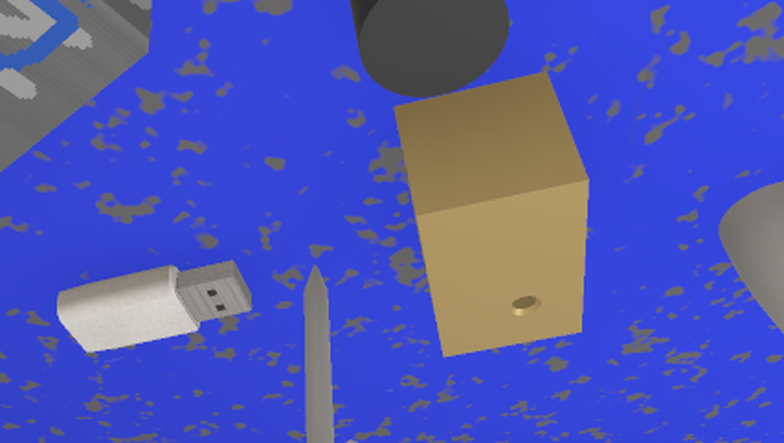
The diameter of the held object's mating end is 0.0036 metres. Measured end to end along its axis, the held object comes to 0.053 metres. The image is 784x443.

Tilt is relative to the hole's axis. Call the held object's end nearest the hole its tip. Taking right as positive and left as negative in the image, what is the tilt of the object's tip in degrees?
2.0°
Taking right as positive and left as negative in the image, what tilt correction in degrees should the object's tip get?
-2.0°
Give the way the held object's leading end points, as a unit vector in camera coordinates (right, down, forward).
[0.01, -0.72, 0.70]
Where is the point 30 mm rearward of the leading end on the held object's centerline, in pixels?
(319, 430)
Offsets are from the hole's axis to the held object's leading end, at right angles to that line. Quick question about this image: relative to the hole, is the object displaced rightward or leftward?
It's displaced leftward.
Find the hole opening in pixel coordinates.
(525, 305)
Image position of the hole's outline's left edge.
(513, 308)
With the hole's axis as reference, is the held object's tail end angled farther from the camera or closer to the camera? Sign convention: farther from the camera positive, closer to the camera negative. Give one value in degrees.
-7.1
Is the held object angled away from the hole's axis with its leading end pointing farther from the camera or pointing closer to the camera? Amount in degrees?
Farther, 7.1°
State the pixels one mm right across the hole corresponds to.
6.0
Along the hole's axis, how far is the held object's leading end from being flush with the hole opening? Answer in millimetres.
2.4 mm
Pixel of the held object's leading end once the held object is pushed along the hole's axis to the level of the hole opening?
(313, 254)
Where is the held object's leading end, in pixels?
(315, 266)
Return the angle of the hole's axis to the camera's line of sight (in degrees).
56.6°
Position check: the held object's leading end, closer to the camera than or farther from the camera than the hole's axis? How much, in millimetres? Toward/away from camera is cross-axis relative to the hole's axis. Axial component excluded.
Closer, 25.2 mm
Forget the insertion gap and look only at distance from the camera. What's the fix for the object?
Move it away from the camera.
